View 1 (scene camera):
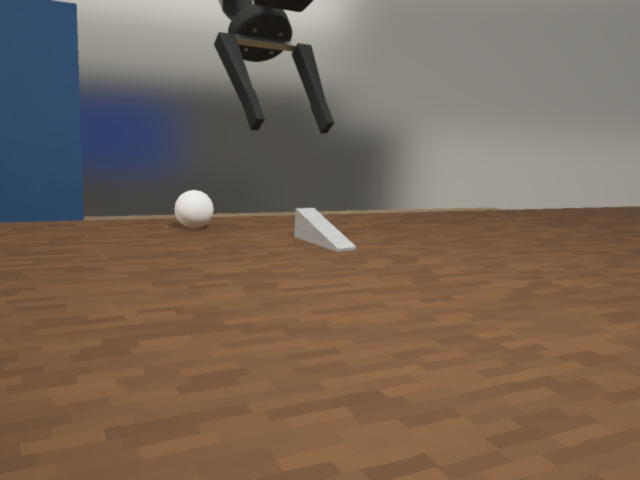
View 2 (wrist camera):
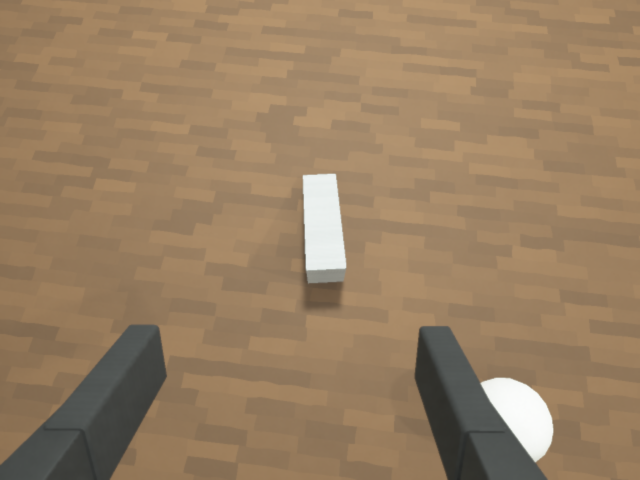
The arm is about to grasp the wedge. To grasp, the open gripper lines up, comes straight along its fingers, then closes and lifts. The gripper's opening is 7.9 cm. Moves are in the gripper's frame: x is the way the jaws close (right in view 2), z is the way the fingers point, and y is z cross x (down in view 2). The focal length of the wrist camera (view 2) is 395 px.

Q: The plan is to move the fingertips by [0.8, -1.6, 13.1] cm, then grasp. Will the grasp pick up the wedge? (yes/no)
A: no
